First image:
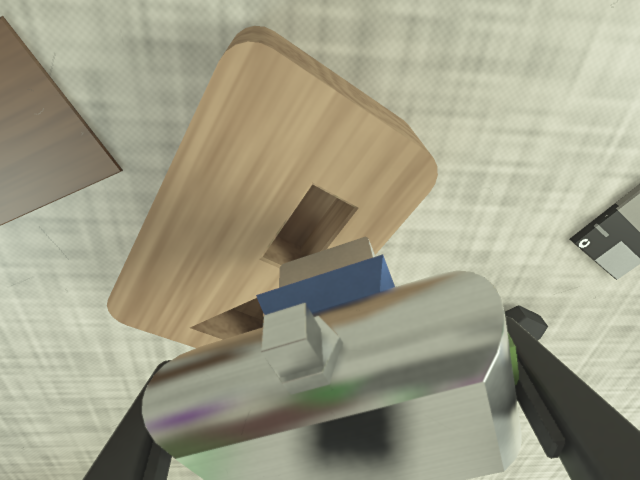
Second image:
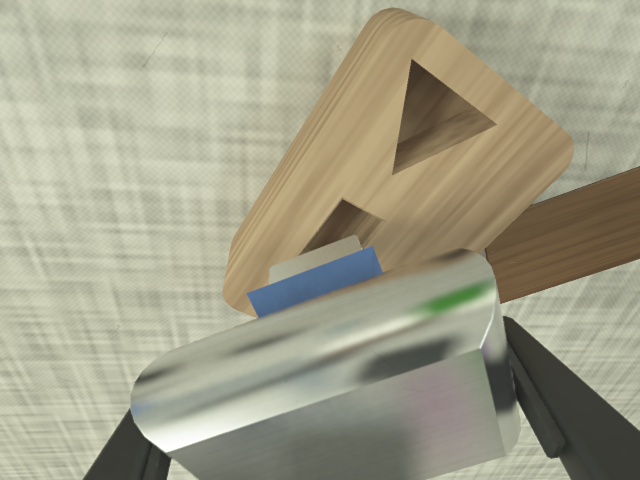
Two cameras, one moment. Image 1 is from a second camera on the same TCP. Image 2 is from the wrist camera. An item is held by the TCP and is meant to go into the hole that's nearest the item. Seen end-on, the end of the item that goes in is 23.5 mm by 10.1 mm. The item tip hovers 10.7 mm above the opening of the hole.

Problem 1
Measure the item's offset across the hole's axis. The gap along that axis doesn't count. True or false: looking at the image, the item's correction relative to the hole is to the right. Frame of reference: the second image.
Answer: True
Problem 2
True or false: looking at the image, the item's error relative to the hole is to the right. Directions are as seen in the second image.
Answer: False
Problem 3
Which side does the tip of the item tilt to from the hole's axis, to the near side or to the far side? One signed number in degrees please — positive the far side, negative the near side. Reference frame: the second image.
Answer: 1.9
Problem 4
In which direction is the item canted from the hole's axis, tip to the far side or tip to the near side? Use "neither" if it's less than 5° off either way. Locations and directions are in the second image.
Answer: neither
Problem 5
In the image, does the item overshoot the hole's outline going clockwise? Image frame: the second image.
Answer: Yes.
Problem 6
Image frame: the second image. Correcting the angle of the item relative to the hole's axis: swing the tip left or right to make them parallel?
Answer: Right
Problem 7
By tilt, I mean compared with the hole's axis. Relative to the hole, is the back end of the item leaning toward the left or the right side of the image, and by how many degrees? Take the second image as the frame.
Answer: Toward the right side, 1.6 degrees
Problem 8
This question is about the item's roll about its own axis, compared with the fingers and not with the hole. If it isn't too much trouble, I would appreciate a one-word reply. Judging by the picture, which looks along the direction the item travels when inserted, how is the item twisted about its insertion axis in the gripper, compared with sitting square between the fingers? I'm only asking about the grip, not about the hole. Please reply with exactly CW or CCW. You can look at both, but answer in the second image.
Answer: CCW
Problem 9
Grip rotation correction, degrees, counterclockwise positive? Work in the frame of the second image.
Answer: -15.0°
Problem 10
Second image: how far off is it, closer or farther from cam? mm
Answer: closer, 3 mm
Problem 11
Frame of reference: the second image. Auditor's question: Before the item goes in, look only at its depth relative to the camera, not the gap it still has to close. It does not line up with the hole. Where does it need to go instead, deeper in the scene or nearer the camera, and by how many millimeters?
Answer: Deeper in the scene, 3 mm
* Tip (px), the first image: [329, 263]
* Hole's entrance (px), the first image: [307, 234]
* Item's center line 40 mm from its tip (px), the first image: [345, 408]
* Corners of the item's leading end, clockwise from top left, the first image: [282, 264], [365, 236], [376, 263], [297, 288]
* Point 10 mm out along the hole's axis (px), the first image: [309, 256]
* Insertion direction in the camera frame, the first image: [-0.08, -0.58, 0.81]
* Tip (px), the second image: [319, 264]
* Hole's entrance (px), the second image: [335, 246]
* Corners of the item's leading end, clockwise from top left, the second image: [271, 266], [354, 234], [365, 263], [287, 292]
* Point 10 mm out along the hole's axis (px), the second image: [339, 268]
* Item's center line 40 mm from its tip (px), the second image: [341, 399]
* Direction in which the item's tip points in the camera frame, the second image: [-0.10, -0.55, 0.83]
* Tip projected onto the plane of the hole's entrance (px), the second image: [316, 240]
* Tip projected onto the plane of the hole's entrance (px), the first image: [326, 240]
